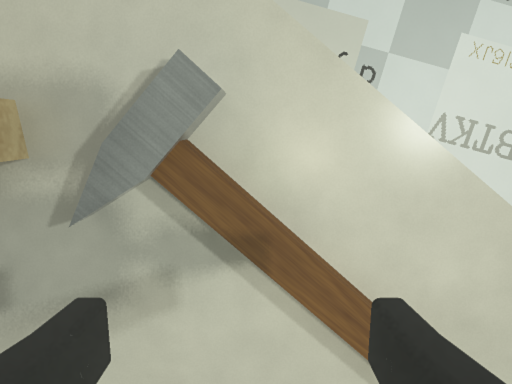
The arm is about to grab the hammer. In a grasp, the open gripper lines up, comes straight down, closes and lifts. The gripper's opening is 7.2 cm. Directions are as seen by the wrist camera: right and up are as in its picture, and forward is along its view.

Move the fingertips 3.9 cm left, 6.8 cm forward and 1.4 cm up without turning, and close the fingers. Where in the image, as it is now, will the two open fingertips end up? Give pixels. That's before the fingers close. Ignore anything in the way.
(86, 244) and (239, 244)

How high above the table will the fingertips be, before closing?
1.3 cm

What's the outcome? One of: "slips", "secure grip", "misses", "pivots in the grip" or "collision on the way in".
collision on the way in

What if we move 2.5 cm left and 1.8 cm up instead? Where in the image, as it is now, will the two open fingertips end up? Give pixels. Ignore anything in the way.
(17, 268) and (278, 269)

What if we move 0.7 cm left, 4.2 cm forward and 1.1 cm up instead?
(135, 262) and (316, 262)
